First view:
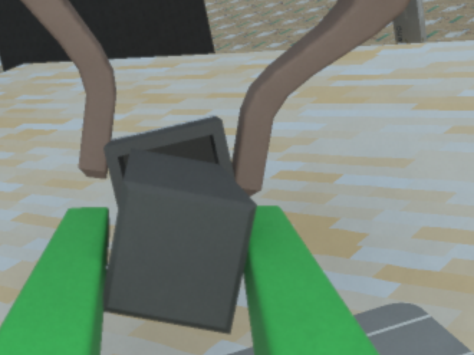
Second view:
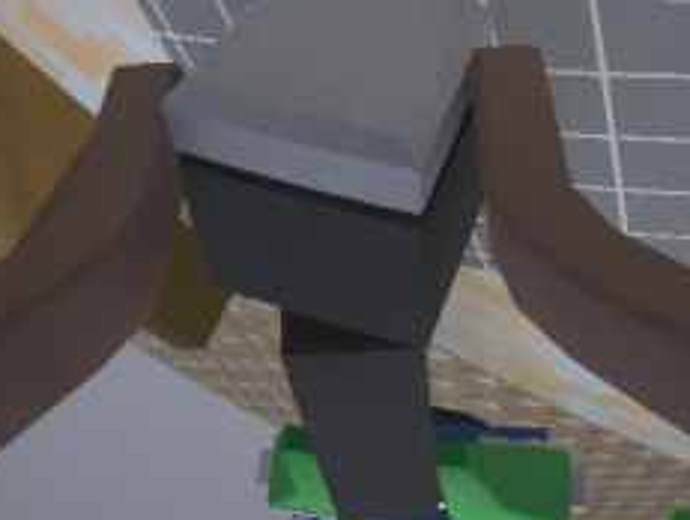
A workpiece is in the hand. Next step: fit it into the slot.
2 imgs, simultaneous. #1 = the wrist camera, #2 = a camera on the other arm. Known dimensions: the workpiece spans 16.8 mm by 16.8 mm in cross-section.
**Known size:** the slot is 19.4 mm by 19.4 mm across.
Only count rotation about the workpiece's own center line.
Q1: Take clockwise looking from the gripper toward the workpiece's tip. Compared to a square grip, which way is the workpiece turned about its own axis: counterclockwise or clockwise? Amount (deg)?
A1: 11.1 deg clockwise
